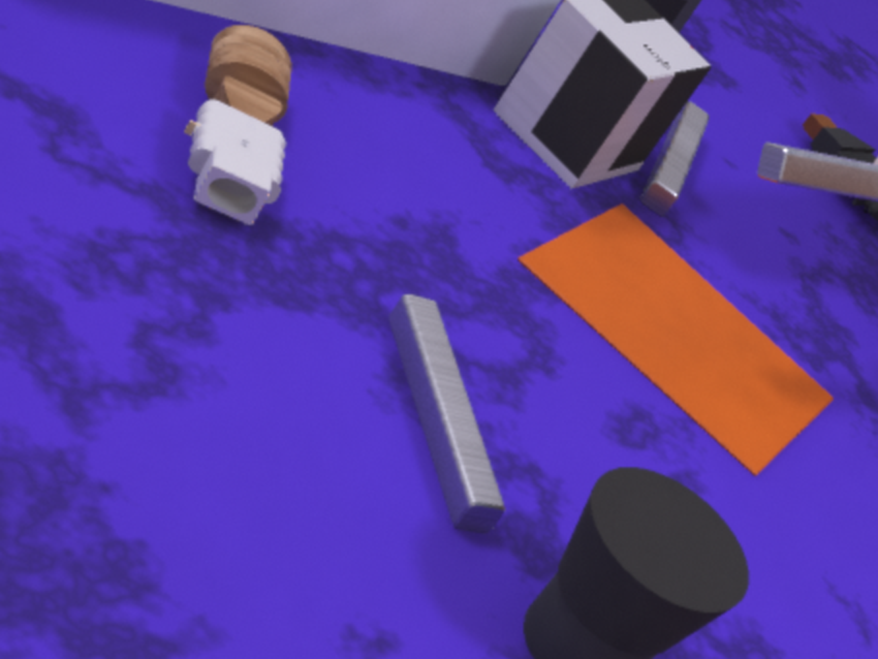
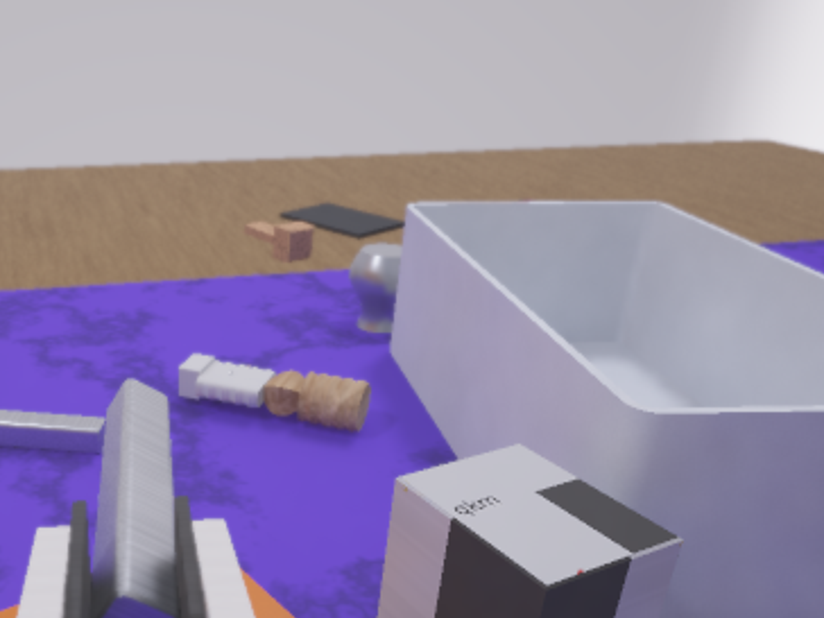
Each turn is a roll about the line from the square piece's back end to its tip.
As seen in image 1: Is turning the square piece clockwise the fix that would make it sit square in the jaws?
yes
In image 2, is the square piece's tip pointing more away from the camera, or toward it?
away
